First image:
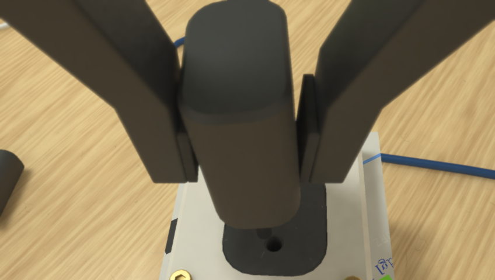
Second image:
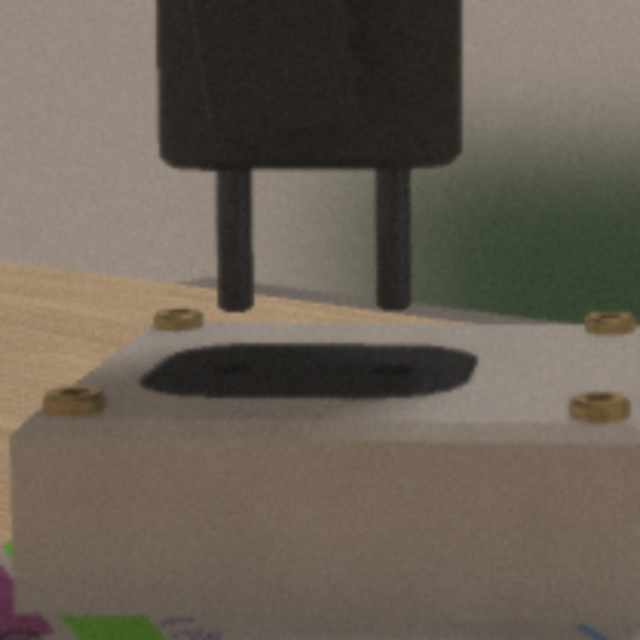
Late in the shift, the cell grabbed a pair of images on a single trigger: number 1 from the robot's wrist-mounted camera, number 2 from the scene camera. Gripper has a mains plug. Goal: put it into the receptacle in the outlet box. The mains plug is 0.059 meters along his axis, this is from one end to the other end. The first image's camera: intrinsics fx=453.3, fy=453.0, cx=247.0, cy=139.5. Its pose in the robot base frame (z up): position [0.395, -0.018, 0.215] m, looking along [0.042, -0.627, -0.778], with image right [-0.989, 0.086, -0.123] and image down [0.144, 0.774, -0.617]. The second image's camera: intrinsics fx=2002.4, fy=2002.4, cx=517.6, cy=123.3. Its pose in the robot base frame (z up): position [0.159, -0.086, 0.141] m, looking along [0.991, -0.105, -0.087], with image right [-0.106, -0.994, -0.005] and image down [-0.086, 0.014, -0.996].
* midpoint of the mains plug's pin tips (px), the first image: (263, 203)
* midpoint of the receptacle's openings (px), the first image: (275, 214)
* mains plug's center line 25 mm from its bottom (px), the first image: (254, 153)
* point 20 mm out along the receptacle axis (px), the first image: (269, 178)
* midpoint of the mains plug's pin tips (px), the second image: (315, 309)
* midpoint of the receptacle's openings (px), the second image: (312, 369)
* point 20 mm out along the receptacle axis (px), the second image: (310, 202)
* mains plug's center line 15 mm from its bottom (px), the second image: (313, 185)
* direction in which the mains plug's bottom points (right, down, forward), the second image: [0.00, 1.00, 0.09]
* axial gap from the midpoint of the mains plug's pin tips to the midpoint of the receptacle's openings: 0.67 cm
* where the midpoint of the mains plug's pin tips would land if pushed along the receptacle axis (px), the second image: (315, 363)
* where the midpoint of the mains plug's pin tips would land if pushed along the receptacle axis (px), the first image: (265, 214)
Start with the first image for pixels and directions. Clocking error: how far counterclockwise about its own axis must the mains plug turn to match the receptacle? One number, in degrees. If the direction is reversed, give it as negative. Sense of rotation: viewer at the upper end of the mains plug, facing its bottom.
-5
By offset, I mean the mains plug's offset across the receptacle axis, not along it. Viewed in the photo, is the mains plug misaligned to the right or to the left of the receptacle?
Left
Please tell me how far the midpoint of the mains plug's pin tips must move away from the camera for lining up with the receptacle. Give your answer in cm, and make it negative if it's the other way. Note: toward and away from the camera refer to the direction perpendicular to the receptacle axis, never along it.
-0.05
